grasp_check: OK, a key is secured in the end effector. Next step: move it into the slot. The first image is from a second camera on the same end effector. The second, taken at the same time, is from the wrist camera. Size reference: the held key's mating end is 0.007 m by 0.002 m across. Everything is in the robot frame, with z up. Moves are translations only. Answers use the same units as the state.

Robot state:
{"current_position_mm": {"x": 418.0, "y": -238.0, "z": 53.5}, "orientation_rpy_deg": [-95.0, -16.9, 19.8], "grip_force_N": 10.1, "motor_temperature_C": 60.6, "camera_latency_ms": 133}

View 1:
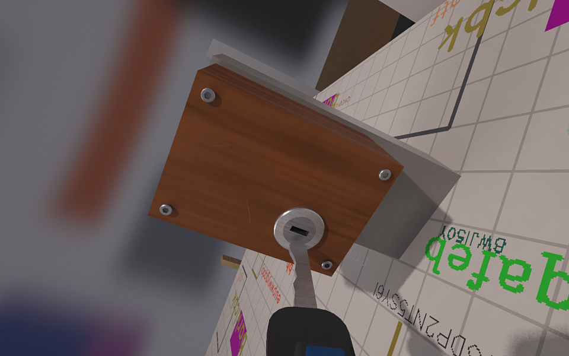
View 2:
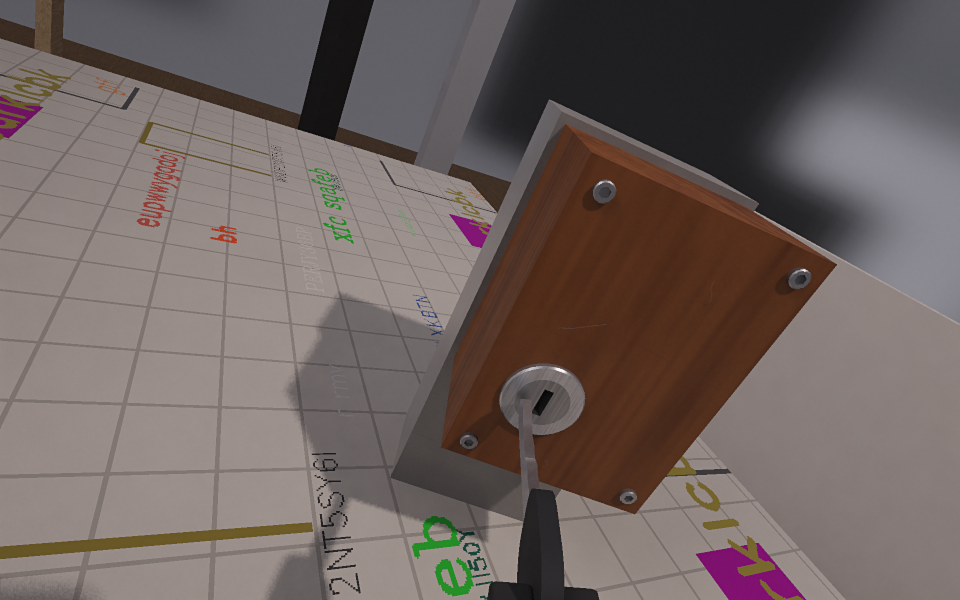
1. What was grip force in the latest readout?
10.1 N
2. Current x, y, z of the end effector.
{"x": 418.0, "y": -238.0, "z": 53.5}
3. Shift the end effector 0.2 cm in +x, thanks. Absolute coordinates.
{"x": 420.0, "y": -238.0, "z": 53.5}
